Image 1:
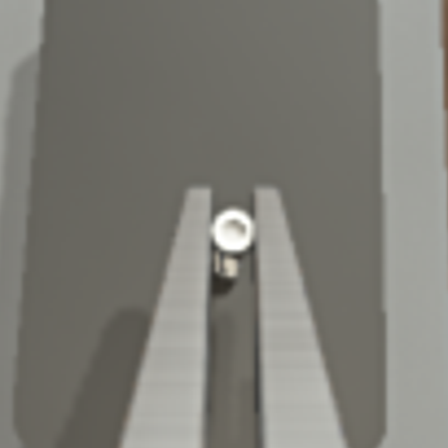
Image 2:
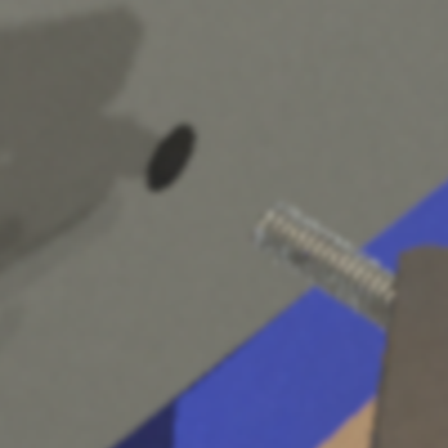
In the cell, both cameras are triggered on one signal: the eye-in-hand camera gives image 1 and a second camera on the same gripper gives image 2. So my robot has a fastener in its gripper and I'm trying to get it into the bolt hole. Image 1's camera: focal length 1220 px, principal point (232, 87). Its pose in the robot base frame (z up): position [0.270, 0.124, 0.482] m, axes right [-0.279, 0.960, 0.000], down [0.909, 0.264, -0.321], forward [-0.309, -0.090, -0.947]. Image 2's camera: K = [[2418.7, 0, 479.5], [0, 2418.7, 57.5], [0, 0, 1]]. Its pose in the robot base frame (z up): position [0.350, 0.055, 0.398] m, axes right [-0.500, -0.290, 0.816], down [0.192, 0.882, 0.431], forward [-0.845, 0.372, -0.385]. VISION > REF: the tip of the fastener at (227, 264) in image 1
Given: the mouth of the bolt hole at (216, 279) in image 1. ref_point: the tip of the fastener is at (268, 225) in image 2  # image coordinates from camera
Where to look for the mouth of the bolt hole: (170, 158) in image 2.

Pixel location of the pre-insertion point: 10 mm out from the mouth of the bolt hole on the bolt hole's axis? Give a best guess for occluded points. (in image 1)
(215, 264)
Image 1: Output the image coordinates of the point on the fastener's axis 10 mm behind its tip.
(230, 248)
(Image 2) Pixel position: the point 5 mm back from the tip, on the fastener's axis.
(339, 270)
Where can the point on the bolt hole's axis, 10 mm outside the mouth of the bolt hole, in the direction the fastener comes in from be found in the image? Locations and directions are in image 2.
(312, 240)
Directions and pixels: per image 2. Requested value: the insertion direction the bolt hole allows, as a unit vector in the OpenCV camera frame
[-0.82, -0.43, 0.38]
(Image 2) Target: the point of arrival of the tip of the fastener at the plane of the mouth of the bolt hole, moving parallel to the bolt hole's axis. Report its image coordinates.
(176, 171)
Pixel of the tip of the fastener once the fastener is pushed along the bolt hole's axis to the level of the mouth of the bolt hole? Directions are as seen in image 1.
(227, 274)
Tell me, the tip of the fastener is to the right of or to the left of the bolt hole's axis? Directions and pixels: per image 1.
Right
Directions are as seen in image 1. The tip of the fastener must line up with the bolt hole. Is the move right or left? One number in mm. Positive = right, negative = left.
-1
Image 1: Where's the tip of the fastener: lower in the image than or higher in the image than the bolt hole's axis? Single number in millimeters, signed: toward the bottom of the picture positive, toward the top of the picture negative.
-1
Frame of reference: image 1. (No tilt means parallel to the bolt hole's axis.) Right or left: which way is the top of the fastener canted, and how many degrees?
Right, 2 degrees
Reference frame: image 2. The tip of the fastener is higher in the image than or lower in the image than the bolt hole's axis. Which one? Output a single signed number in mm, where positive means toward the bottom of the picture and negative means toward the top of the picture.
0
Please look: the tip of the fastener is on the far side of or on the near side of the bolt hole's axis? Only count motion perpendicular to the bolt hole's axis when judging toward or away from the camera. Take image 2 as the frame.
Far side
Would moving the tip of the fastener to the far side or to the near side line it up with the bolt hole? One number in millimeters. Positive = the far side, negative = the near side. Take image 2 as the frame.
-1
